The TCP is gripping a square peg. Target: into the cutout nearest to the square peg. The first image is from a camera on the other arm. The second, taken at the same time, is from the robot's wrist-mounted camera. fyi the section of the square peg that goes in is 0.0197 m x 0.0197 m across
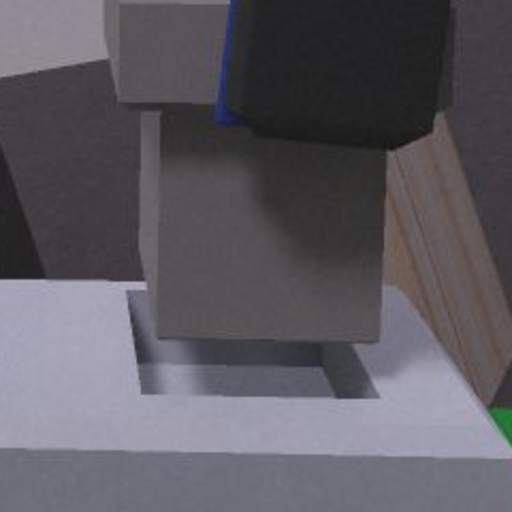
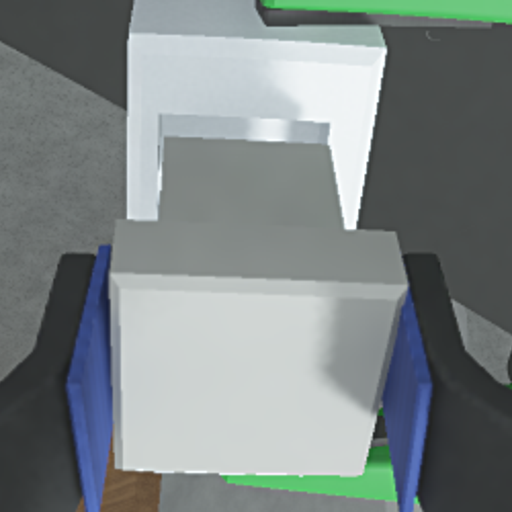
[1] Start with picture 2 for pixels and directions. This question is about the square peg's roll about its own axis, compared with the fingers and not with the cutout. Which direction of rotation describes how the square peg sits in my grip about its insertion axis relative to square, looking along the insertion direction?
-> Clockwise
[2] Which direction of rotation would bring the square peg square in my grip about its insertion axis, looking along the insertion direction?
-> Counterclockwise
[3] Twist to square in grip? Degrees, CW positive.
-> -4°
